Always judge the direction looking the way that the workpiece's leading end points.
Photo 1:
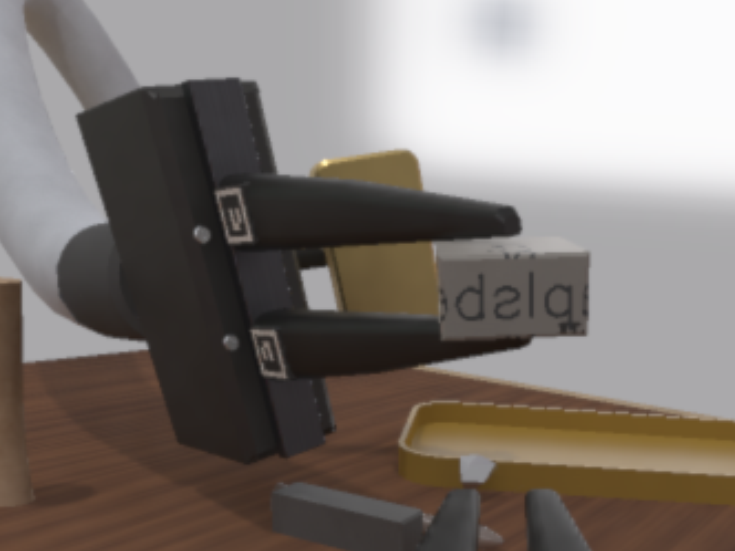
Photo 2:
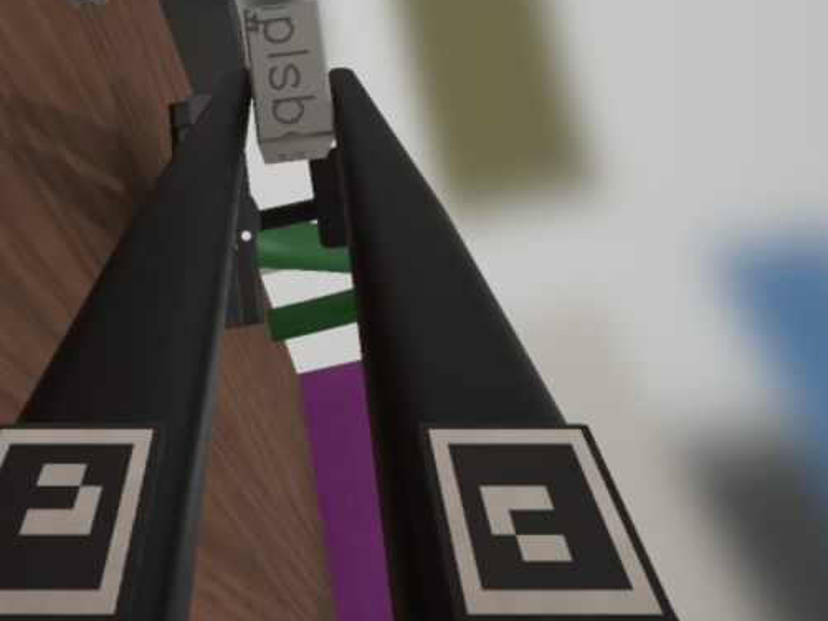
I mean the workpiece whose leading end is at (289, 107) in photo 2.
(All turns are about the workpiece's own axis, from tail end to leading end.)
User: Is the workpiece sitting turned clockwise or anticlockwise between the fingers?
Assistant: Anticlockwise

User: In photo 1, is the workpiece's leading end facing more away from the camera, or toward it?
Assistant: Toward
